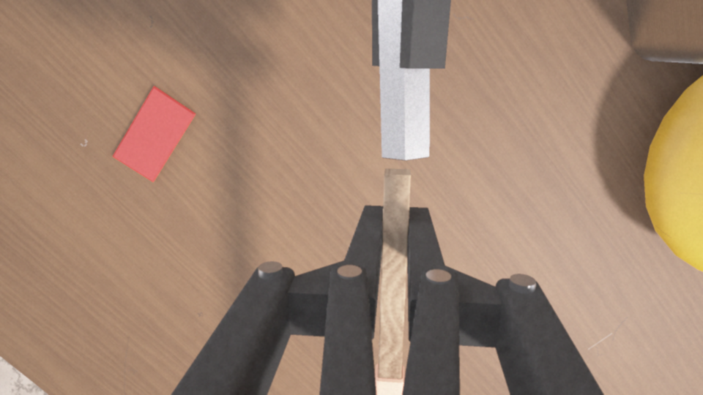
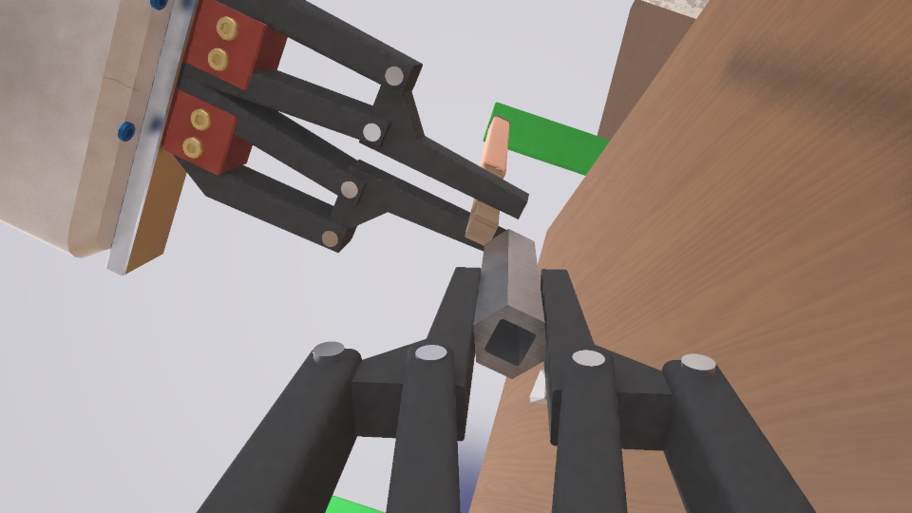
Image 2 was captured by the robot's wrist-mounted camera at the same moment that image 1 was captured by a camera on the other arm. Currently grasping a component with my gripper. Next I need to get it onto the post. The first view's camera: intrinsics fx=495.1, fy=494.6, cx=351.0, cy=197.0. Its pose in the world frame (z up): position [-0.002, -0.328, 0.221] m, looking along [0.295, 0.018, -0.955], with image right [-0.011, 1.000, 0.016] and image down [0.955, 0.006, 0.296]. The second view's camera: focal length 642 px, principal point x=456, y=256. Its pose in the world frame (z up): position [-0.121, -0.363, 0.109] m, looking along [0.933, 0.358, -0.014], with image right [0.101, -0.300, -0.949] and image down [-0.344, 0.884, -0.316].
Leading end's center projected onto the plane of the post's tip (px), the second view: x=510, y=252
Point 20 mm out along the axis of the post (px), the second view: x=476, y=260
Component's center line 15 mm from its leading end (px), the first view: x=405, y=96
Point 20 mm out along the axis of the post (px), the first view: x=400, y=88
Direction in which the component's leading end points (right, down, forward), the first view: [0.04, 0.96, 0.29]
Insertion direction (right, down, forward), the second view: [0.09, -0.35, 0.93]
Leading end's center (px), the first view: x=405, y=155

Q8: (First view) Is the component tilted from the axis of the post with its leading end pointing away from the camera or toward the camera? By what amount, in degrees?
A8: Away, 1°
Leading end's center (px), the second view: x=510, y=255
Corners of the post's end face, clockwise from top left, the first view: x=385, y=168, x=410, y=169, x=410, y=175, x=384, y=174

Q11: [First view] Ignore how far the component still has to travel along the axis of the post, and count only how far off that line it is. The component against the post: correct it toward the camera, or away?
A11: toward the camera

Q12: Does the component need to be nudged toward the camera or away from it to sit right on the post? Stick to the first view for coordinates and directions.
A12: Toward it
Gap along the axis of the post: 2.4 mm

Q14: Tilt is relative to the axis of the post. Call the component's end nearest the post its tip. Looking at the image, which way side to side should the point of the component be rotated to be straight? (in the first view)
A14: Left

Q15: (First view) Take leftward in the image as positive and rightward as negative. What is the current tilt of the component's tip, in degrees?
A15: -3°
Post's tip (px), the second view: x=481, y=231
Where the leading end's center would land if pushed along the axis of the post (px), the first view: x=405, y=164

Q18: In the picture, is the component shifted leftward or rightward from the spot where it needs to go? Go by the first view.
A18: It's shifted rightward.
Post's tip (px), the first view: x=397, y=171
